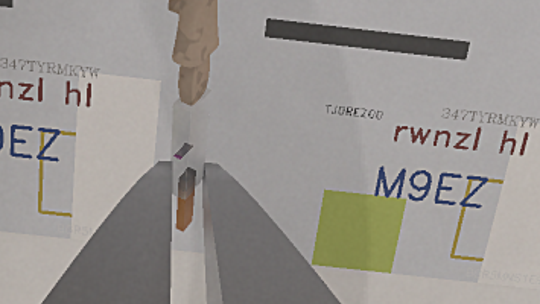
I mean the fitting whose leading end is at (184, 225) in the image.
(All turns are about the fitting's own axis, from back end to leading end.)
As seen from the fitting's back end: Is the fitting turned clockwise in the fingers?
Yes

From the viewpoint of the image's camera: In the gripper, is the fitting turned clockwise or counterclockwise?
Clockwise

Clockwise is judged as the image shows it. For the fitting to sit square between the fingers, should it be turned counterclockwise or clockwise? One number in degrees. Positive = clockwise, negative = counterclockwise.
-30

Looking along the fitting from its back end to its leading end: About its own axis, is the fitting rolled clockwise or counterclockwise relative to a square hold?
Clockwise
